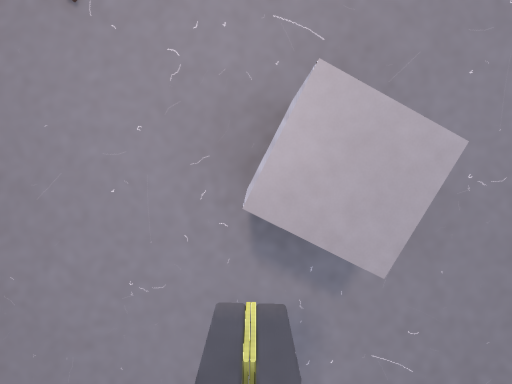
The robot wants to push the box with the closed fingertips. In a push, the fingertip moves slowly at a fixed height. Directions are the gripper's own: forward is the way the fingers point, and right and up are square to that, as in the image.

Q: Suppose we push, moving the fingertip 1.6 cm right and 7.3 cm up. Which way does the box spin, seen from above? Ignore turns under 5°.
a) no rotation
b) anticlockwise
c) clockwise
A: c
